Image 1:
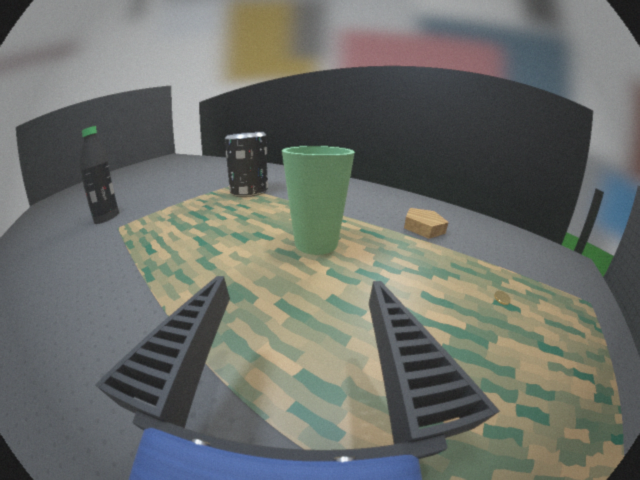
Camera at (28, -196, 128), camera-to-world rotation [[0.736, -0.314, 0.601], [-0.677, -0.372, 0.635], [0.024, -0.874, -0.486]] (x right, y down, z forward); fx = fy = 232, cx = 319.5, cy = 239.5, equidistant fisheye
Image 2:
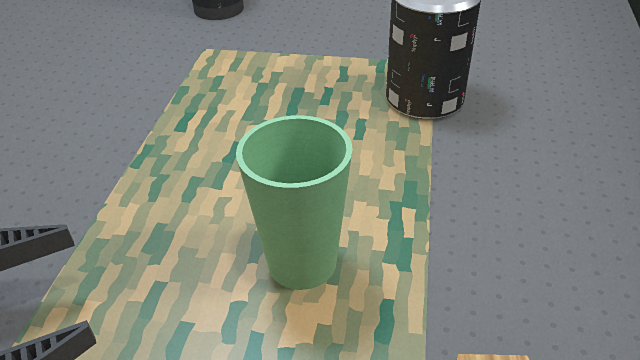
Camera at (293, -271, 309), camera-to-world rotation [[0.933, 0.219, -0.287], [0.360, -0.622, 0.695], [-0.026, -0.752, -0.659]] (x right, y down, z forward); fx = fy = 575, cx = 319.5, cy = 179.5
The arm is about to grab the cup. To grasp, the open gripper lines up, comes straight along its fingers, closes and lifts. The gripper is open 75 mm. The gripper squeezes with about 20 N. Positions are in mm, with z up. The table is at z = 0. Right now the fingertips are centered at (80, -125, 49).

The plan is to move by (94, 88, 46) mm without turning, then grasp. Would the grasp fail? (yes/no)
no

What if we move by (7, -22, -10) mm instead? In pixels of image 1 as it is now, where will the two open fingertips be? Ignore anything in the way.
(261, 320) and (407, 320)

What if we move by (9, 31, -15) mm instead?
(225, 275) and (337, 280)

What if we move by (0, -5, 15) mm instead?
(225, 270) and (384, 274)
